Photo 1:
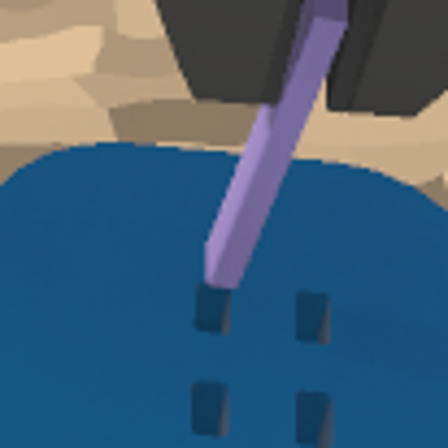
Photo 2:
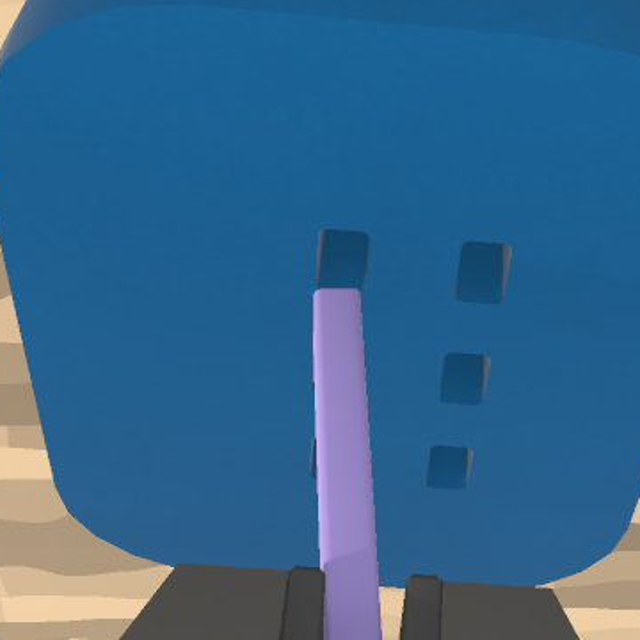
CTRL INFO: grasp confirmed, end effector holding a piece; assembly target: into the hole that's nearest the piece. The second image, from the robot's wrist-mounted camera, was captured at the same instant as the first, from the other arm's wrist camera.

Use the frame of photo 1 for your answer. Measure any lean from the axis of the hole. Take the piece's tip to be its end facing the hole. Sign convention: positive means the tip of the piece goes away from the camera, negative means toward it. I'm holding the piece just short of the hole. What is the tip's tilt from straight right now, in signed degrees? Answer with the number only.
-4
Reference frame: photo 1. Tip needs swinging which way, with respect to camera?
Away from the camera.
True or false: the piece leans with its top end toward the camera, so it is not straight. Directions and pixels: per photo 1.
False
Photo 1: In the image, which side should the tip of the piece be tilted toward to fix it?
Right
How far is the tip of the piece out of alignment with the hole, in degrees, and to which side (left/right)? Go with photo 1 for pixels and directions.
7 degrees, left
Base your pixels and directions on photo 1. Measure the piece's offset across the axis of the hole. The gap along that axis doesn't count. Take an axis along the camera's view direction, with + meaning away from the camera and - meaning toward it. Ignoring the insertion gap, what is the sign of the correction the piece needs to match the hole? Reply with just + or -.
-
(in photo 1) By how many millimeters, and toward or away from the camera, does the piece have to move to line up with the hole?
0.8 mm toward the camera.
